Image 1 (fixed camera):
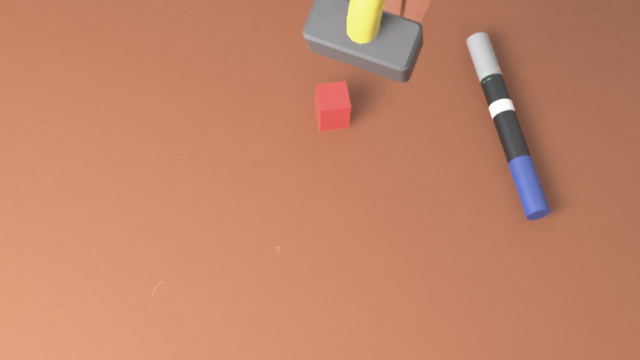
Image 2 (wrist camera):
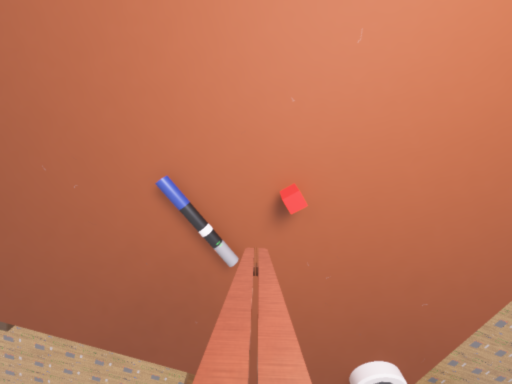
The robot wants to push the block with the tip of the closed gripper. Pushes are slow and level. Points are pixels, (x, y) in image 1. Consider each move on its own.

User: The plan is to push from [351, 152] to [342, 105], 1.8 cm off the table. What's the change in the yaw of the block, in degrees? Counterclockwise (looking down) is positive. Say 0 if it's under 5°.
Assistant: 23

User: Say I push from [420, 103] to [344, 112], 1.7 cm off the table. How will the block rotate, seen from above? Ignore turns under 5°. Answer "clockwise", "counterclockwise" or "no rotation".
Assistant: clockwise

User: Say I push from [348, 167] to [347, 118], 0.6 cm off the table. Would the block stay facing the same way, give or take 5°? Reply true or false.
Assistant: false

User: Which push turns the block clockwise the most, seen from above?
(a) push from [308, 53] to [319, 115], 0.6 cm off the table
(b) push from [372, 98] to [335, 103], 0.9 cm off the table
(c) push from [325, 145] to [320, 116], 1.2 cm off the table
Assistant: (c)

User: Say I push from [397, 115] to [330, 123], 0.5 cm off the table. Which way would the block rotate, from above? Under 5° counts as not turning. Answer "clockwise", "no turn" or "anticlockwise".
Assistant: clockwise

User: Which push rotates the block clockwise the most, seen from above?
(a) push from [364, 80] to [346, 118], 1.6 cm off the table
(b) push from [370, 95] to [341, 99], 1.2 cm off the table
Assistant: (a)

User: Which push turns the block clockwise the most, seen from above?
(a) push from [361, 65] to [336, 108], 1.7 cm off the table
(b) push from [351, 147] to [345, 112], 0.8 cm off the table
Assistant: (a)
